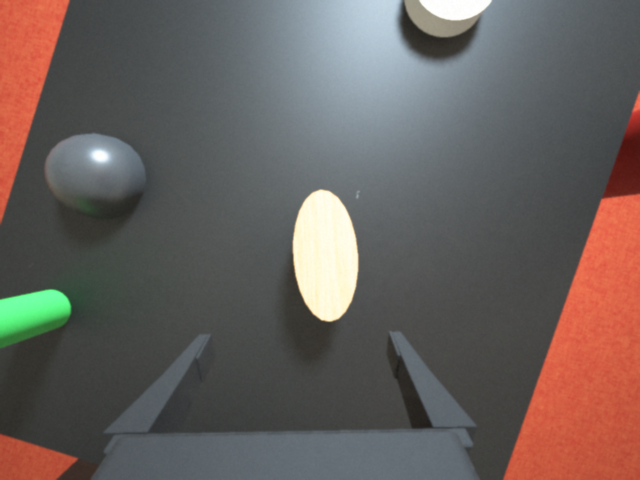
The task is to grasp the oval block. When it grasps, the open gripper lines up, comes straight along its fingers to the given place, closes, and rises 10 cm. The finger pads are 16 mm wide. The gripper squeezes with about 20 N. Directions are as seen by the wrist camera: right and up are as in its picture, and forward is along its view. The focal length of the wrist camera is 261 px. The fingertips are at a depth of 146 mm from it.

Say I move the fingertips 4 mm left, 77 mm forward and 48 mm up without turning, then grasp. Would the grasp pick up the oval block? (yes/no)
yes

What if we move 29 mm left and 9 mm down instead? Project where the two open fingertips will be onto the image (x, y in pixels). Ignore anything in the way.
(162, 361) and (336, 358)

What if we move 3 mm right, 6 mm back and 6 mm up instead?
(214, 339) and (395, 336)

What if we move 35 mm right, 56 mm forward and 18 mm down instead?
(288, 339) and (413, 337)
